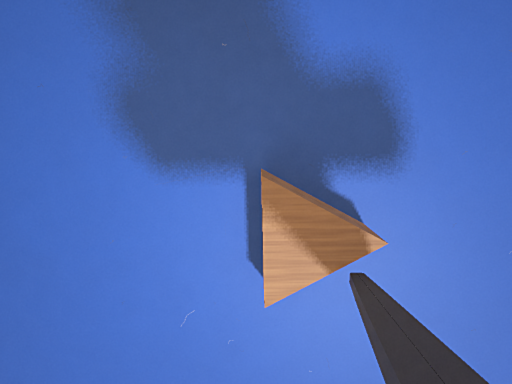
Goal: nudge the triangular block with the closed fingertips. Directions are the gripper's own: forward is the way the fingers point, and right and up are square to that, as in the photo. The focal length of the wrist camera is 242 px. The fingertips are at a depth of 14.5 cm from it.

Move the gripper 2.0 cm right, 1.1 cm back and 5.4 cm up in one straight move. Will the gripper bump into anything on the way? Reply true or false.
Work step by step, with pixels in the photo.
Path of the gripper's tip: (355, 276) to (411, 191)
Height above the table: 1.5 cm to 2.6 cm
After 2.2 cm, a finger hits the triangular block at (373, 251).
Answer: true

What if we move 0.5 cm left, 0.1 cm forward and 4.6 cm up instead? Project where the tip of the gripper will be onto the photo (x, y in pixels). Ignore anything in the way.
(350, 201)
